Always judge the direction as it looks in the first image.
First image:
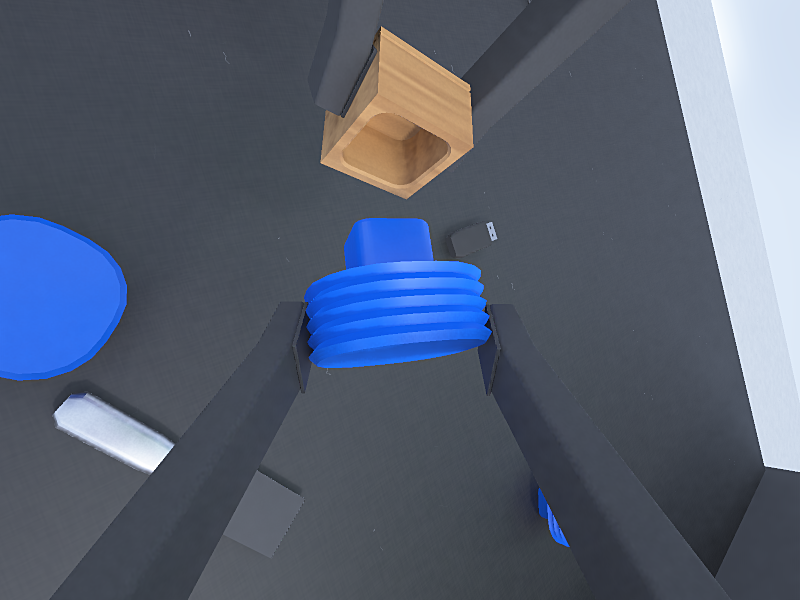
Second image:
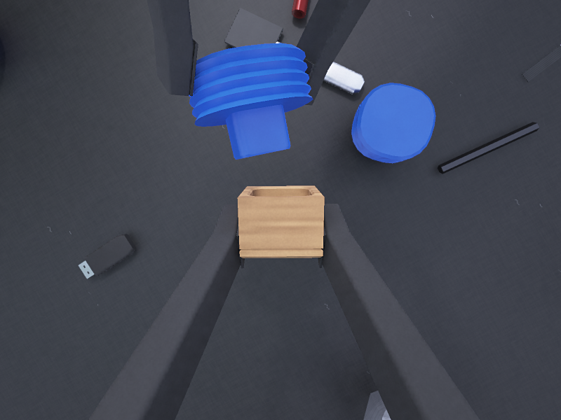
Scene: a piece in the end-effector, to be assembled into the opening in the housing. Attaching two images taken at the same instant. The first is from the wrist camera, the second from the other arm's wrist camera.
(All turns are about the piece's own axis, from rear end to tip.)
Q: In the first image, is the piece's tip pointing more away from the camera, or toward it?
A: Away
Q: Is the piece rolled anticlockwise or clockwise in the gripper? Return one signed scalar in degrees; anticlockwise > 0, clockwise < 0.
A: -17
